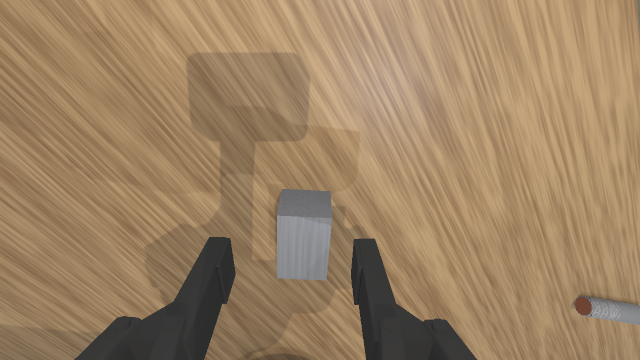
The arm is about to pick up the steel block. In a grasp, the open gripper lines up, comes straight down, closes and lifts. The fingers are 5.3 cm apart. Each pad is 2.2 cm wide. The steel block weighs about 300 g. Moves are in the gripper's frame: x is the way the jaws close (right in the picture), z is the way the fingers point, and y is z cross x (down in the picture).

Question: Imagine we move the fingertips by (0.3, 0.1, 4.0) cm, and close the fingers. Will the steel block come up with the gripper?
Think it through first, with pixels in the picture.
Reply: Open fingertips: (255, 208) and (350, 209)
Their height above the table: 2.0 cm
Way in: clear.
The fingers overlap it by 0.8 cm from their tips.
Width at the pads: 2.9 cm
Once gripped, the pads press on it head-on.
Weight: about 300 g
Center of mass: (304, 234), 1.9 cm horizontally from the middle of where it's gripped
The pads can hold that.
Answer: Yes
